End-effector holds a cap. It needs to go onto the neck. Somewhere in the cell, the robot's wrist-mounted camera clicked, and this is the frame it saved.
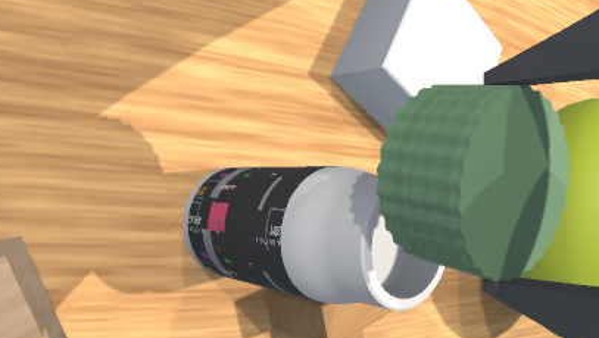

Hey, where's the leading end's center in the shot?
[440, 172]

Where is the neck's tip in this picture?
[410, 243]

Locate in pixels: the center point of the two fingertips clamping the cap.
[493, 182]

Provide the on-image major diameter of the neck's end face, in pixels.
131 px

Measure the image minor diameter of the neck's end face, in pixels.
84 px

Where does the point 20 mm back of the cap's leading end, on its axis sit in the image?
[510, 183]

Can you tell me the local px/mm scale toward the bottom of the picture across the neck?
4.1

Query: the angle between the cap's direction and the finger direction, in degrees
7°

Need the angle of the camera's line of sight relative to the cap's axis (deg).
49°

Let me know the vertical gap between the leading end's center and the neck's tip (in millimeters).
12.5 mm

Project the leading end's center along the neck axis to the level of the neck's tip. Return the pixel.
[399, 172]

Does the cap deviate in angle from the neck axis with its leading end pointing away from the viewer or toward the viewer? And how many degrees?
Away, 3°

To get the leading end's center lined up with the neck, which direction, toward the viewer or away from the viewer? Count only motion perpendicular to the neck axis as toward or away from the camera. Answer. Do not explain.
Away

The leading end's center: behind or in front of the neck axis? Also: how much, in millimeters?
In front, 5.6 mm

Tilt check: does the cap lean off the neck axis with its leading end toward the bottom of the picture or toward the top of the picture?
Up

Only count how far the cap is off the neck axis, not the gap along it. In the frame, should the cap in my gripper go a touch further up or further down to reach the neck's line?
down

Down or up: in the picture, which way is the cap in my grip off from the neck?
up
